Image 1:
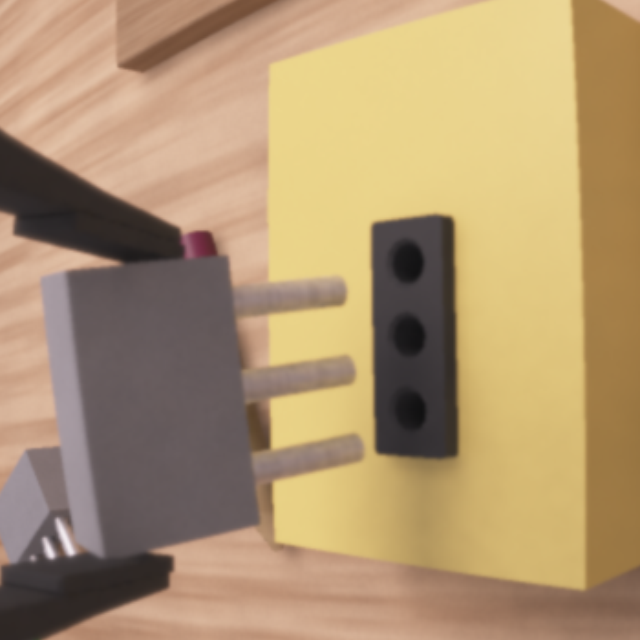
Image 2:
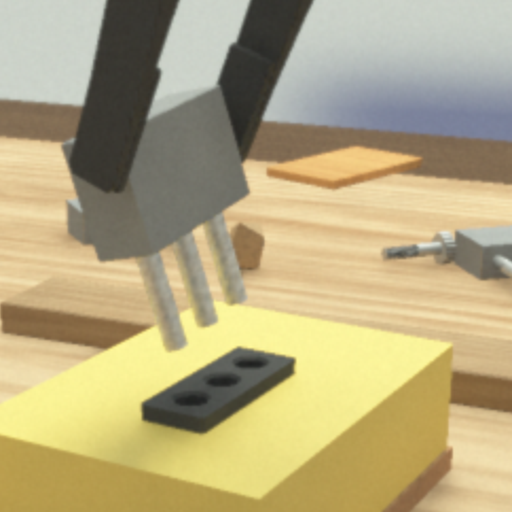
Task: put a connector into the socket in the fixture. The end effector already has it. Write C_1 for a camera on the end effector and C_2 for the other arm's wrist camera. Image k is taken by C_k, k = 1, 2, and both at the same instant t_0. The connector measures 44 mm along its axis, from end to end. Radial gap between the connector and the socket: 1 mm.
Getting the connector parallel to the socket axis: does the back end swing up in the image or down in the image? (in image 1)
Up

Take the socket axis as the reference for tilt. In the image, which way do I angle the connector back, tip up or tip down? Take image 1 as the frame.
Tip down

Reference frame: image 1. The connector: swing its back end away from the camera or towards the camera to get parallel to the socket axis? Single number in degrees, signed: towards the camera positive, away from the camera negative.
14.6

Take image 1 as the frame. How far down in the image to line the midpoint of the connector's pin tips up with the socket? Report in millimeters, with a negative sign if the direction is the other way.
-4.9

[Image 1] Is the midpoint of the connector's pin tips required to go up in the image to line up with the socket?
Yes

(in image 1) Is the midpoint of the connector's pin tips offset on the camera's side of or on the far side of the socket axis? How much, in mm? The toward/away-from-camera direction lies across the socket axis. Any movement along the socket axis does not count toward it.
Far side, 0.3 mm
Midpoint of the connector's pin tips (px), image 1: (347, 369)
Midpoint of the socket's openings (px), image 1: (406, 337)
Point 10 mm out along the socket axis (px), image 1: (365, 337)
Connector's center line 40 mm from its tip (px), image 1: (95, 410)
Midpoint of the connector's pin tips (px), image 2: (207, 323)
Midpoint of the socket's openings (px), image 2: (222, 379)
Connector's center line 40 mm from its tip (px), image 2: (149, 132)
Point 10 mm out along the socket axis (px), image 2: (221, 334)
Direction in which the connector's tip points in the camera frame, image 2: [0.25, 0.91, 0.31]
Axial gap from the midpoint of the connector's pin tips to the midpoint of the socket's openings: 13.8 mm
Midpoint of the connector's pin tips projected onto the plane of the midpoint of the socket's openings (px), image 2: (208, 386)
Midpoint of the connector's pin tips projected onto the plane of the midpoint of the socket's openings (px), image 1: (406, 367)
